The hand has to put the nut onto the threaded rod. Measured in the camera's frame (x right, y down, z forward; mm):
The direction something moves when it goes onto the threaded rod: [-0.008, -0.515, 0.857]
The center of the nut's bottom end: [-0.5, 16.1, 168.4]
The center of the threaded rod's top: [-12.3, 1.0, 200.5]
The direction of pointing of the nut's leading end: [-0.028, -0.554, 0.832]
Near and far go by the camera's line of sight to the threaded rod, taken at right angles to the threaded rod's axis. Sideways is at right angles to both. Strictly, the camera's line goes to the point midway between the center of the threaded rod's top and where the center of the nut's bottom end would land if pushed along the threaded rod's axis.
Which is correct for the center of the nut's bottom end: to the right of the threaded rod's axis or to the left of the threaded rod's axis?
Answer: right
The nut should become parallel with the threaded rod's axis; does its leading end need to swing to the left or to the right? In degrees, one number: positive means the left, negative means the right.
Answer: -1
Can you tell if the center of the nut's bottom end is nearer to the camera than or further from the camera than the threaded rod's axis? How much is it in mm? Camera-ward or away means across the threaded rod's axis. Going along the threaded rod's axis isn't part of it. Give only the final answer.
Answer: 4.2 mm nearer
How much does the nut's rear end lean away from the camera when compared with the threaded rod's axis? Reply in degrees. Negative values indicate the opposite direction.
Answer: 3
